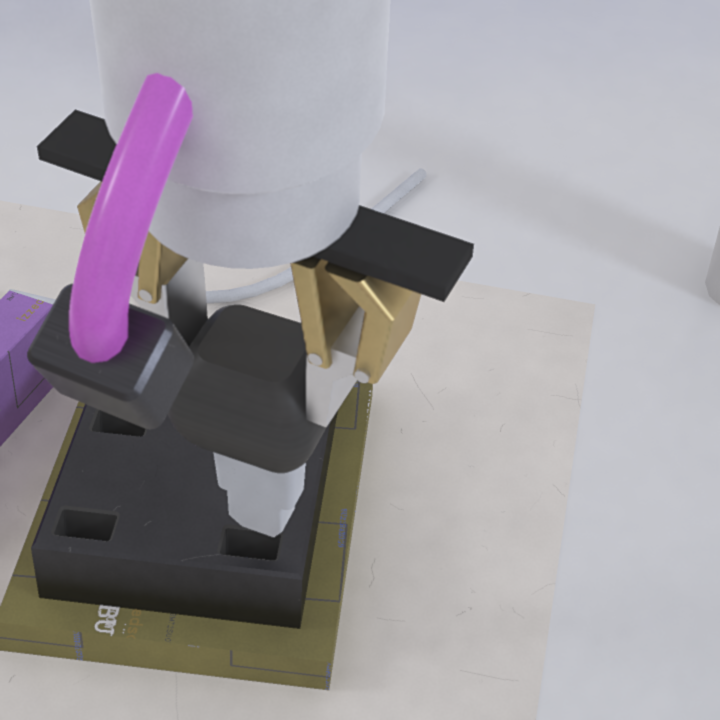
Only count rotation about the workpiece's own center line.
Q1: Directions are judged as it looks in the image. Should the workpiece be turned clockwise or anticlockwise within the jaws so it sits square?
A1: clockwise
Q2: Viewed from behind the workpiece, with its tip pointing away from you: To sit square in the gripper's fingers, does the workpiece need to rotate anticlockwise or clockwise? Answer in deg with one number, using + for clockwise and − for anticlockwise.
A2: 3.9
